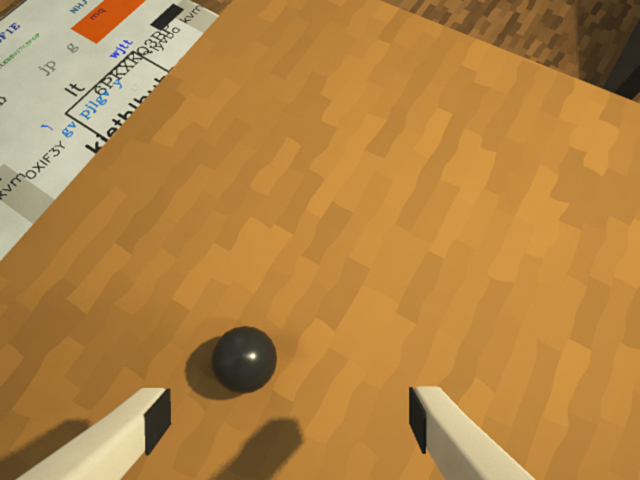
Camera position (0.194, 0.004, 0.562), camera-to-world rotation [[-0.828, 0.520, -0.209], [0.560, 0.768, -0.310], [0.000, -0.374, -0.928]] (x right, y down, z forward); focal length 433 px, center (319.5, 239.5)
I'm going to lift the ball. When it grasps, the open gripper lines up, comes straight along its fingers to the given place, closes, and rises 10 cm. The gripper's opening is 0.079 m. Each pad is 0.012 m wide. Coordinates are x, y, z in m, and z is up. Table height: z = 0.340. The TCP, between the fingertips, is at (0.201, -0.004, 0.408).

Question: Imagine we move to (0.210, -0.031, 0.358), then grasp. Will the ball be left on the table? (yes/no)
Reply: no
